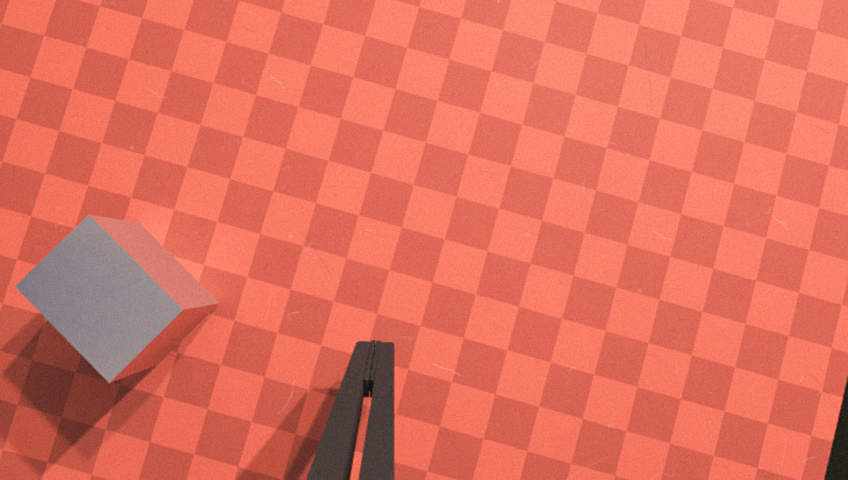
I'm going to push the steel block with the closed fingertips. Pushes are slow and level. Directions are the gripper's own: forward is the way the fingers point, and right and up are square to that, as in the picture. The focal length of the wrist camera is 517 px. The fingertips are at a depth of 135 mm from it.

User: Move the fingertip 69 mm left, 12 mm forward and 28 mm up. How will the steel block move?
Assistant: It slides, and turns counterclockwise by about 45° (seen from above).

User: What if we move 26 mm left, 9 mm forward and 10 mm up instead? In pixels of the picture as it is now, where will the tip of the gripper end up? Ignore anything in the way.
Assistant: (281, 294)
